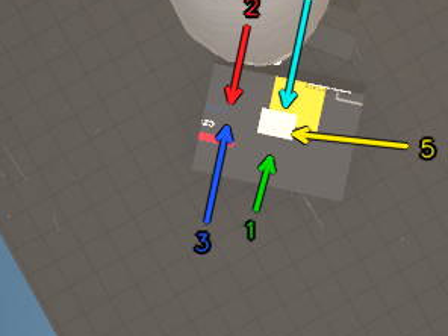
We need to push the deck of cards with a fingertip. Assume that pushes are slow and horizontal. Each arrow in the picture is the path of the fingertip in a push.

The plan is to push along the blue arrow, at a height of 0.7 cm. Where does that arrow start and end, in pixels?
From [206, 221] to [226, 127]

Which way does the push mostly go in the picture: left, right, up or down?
up

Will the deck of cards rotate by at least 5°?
Yes
